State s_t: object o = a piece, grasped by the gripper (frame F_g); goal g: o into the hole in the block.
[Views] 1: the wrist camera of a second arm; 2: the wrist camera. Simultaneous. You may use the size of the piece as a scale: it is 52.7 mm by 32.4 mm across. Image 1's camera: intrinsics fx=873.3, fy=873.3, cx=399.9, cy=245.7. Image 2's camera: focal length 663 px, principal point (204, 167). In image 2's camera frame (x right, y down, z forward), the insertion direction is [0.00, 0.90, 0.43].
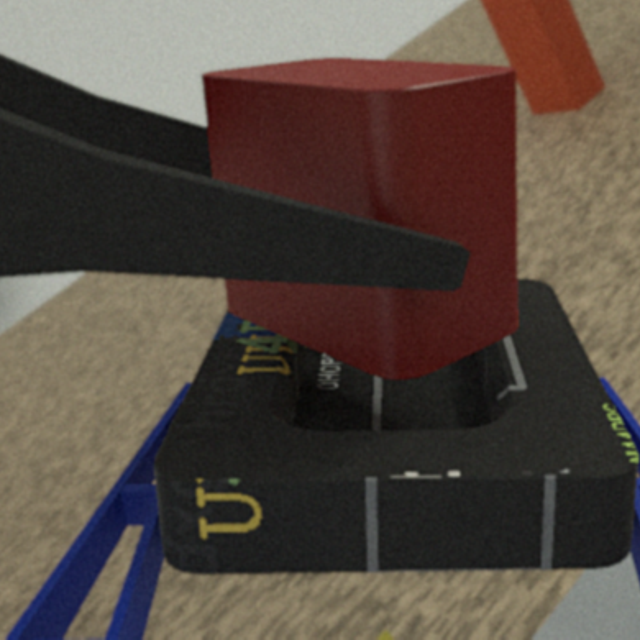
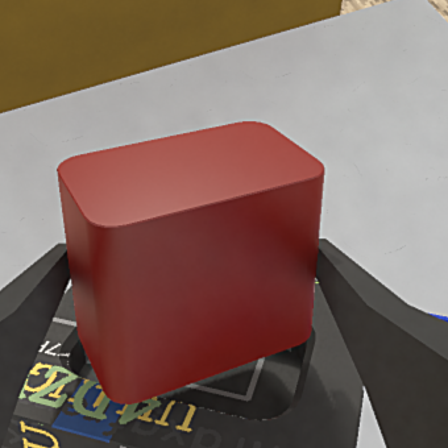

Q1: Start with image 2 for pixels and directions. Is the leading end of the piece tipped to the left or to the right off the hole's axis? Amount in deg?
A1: right, 1°

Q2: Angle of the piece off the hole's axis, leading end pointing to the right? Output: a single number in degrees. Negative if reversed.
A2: 1

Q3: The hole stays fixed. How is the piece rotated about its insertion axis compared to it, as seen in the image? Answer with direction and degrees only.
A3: counterclockwise 43 degrees

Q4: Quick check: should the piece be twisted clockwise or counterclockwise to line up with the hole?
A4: clockwise

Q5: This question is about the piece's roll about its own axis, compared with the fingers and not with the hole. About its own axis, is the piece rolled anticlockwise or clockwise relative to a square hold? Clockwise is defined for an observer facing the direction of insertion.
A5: anticlockwise

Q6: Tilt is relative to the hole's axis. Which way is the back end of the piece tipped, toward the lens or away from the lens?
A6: Toward the lens

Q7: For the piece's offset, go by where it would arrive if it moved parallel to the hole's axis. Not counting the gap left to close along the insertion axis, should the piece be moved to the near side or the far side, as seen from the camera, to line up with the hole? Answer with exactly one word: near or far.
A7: far
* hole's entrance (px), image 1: (391, 350)
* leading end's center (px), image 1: (366, 316)
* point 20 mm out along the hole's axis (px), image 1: (389, 251)
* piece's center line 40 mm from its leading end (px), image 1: (352, 101)
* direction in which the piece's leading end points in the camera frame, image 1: [0.05, 0.95, 0.30]
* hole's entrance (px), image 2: (190, 341)
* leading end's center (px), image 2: (194, 329)
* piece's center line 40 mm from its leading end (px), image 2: (190, 187)
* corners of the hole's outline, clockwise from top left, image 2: (117, 280), (313, 319), (285, 421), (54, 365)
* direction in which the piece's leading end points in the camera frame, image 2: [0.01, 0.89, 0.46]
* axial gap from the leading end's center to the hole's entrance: 8.2 mm
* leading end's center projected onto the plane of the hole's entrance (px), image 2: (194, 354)
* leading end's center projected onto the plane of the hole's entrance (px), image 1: (367, 356)
